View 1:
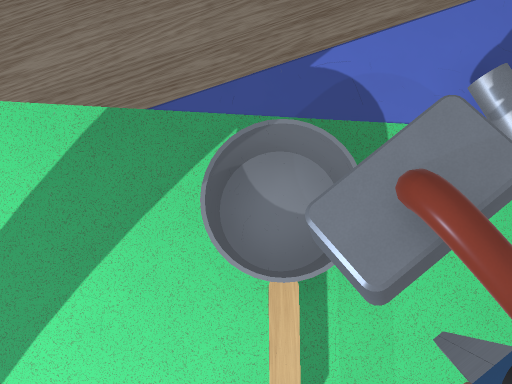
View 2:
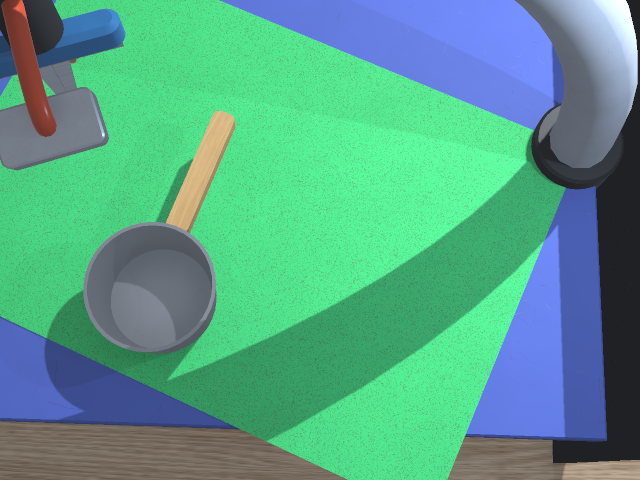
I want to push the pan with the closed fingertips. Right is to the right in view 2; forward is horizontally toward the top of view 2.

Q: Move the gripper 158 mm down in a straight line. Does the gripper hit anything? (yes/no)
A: no
